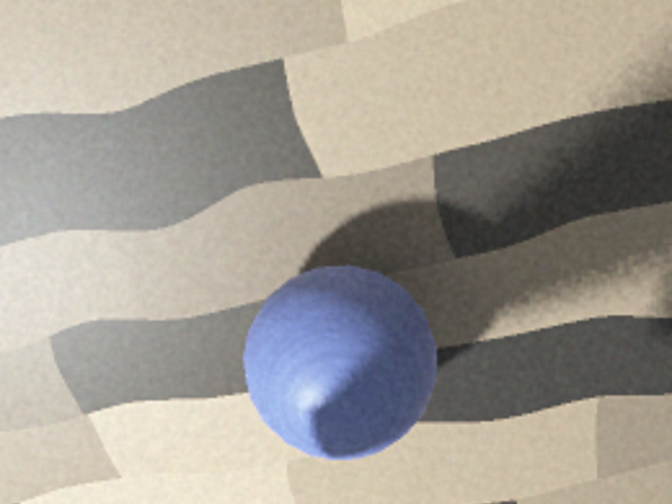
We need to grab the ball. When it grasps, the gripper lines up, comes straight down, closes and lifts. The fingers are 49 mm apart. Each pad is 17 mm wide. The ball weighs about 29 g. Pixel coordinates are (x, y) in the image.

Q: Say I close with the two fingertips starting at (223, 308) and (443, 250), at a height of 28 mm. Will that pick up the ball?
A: No
